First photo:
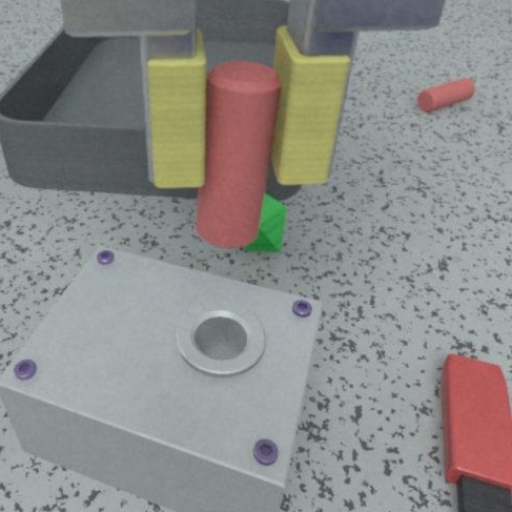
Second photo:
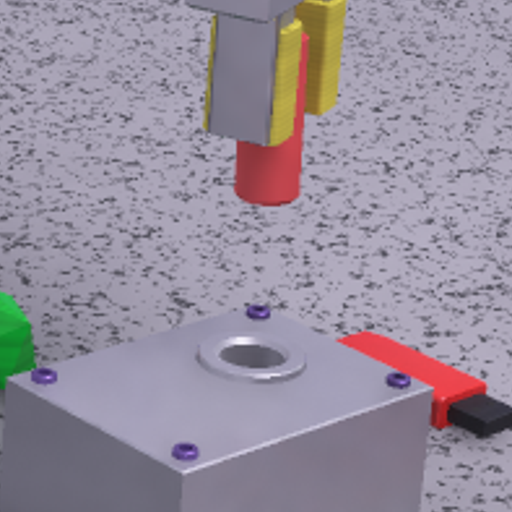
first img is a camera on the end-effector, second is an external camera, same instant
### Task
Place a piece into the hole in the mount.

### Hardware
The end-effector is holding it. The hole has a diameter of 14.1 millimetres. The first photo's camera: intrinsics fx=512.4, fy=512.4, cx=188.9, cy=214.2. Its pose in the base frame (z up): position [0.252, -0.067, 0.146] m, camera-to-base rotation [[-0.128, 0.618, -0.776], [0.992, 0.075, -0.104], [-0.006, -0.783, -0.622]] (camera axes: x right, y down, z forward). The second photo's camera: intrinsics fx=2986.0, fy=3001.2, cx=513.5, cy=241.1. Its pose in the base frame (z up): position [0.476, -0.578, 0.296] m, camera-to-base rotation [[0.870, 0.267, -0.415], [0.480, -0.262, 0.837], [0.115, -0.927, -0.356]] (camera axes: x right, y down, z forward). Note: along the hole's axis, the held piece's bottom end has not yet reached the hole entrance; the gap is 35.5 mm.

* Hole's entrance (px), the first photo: [220, 334]
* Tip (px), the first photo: [226, 232]
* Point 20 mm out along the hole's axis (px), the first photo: [223, 281]
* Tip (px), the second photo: [266, 198]
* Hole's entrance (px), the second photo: [252, 352]
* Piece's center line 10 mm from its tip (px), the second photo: [269, 153]
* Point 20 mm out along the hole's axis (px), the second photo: [260, 266]
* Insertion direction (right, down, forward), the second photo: [-0.11, 0.93, 0.36]
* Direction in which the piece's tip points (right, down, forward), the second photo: [-0.08, 0.96, 0.29]
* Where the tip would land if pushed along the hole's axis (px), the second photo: [252, 352]
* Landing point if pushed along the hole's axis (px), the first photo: [221, 334]
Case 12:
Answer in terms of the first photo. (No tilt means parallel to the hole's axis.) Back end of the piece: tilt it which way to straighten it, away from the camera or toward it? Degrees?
Toward the camera, 4°
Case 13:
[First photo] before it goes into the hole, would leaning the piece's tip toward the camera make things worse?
yes
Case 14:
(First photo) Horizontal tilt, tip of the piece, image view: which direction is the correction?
Right
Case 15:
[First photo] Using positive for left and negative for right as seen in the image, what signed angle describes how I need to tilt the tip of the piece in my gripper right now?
-3°
